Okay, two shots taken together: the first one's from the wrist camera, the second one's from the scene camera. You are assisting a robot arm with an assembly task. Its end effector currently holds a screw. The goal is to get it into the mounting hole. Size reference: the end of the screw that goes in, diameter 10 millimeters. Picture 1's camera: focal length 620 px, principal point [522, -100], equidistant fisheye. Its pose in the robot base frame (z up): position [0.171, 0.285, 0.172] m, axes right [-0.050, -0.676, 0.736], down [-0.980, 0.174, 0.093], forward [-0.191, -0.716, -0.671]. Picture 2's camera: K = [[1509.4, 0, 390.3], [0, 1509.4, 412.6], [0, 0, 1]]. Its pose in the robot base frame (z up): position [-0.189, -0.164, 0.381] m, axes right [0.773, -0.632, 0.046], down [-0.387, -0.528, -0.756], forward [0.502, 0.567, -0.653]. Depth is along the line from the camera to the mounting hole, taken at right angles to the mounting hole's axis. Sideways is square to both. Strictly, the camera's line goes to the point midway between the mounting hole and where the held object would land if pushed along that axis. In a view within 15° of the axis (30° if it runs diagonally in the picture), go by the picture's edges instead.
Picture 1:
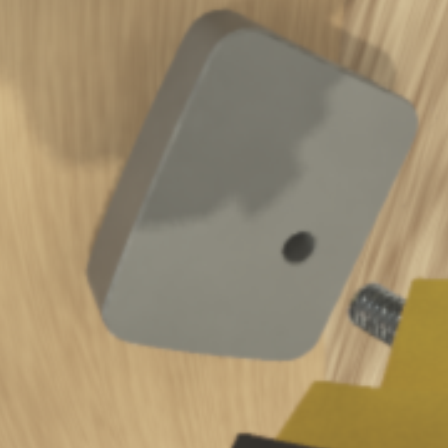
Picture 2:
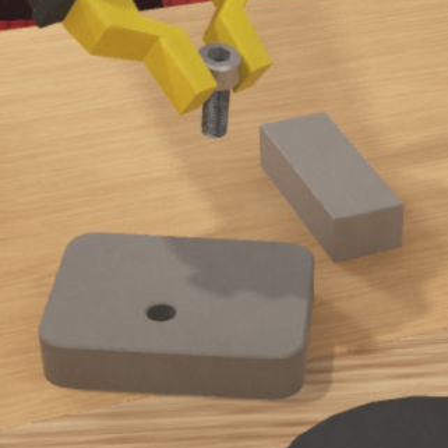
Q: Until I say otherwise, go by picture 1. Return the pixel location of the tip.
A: [364, 302]

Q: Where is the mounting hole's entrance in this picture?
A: [300, 248]

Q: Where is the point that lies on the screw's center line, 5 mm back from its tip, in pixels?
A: [384, 314]

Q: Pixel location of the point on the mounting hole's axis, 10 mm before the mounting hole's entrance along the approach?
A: [317, 266]

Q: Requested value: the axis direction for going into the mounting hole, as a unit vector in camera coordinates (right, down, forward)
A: [-0.74, -0.09, 0.67]

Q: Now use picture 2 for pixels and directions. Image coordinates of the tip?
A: [213, 130]

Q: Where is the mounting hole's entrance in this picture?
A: [161, 311]

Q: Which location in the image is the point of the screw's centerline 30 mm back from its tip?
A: [218, 65]

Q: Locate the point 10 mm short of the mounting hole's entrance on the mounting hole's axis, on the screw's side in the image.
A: [159, 290]

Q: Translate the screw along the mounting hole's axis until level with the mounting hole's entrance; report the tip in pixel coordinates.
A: [218, 265]

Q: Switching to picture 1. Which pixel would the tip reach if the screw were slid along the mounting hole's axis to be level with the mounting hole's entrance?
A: [233, 170]

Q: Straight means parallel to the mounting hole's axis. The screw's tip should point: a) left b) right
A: b

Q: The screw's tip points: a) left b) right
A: a

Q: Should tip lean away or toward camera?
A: away

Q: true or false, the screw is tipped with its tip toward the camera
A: true

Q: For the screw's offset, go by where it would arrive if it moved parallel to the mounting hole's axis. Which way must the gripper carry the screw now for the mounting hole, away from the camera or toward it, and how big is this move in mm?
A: Away from the camera, 36.6 mm.

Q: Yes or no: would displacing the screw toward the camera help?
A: No
